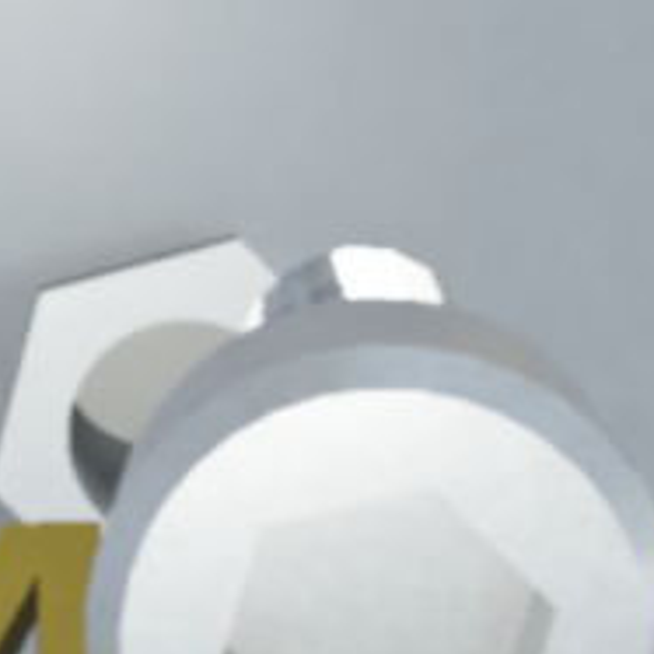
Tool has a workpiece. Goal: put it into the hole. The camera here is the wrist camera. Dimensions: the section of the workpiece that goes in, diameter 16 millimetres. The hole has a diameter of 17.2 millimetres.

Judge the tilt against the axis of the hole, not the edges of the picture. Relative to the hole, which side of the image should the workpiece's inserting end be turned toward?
Left
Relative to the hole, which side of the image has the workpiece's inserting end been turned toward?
Right
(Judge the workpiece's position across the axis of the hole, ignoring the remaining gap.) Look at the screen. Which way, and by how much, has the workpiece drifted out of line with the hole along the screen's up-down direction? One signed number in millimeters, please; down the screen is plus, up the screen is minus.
-8.5 mm
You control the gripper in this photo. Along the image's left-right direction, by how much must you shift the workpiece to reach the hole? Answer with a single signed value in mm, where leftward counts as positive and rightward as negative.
+10.2 mm
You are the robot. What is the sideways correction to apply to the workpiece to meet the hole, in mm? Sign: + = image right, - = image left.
-10.2 mm
